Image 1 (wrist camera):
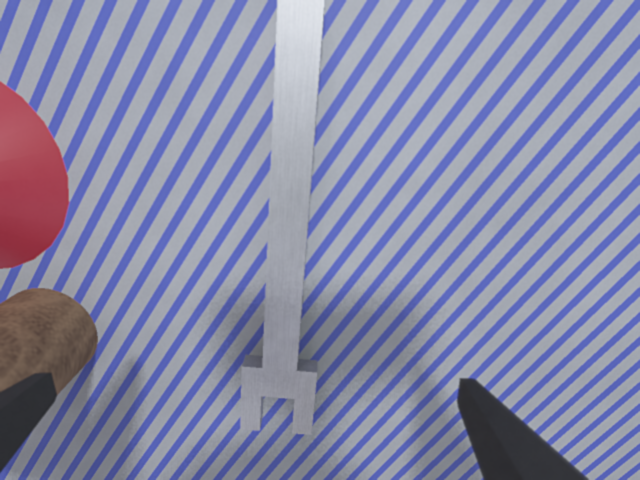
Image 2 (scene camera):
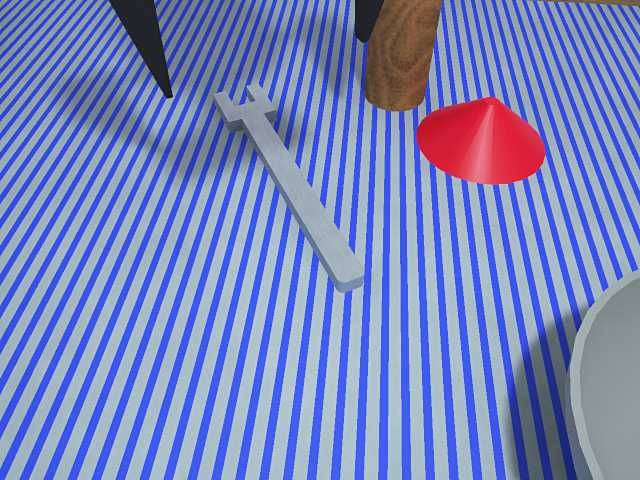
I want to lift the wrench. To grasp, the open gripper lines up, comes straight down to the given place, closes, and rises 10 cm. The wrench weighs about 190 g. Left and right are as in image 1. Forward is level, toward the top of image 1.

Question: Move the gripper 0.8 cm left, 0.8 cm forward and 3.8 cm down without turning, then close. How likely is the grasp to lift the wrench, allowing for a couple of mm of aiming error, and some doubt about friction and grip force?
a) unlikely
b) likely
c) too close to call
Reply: a

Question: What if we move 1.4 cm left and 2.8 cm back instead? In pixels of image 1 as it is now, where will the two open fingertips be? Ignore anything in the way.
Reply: [27, 463] and [398, 469]

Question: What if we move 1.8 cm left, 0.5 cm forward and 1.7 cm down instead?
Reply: [28, 331] and [382, 334]

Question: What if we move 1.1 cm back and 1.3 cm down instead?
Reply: [90, 384] and [440, 388]

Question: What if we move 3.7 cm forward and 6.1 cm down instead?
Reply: [136, 196] and [419, 198]

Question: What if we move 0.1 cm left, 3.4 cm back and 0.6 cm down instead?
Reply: [89, 462] and [437, 468]
